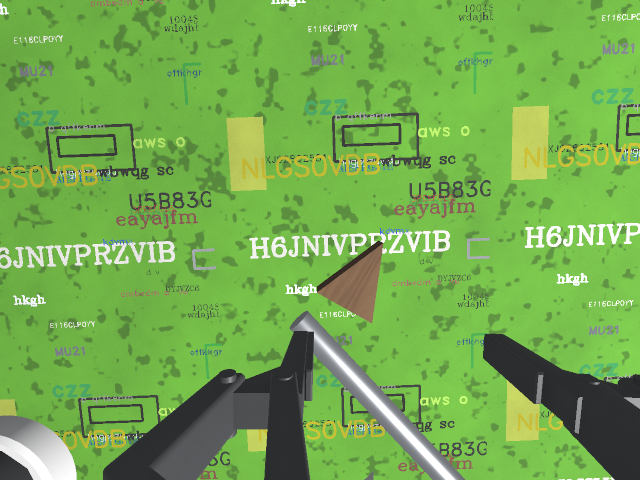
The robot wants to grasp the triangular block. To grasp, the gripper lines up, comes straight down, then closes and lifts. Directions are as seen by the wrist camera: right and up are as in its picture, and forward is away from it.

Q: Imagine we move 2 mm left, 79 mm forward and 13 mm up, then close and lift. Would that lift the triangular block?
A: Yes.

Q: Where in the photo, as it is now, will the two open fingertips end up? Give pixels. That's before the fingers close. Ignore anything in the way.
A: (312, 282) and (414, 284)

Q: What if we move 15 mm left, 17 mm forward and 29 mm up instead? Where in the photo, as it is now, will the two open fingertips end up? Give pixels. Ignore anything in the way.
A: (280, 266) and (428, 268)

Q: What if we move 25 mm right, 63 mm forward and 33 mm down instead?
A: (357, 363) and (468, 364)

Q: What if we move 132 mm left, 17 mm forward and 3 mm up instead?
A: (17, 323) and (166, 325)

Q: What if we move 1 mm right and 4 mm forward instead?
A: (317, 339) and (480, 342)
